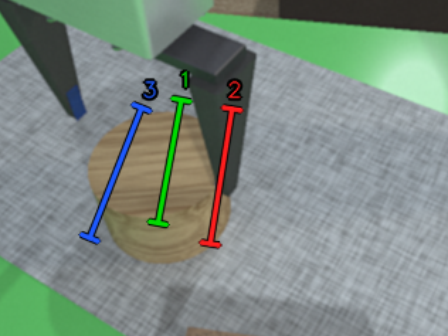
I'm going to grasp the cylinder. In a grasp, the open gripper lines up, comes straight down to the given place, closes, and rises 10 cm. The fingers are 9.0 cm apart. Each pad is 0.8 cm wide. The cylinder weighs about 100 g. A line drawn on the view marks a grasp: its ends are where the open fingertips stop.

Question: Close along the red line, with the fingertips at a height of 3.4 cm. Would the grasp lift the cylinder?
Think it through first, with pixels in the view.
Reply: Open fingertips: (210, 243) and (232, 109)
Way in: clear.
The fingers overlap it by 1.0 cm from their tips.
They only catch its edge, so the first finger pushes it aside.
Answer: No.
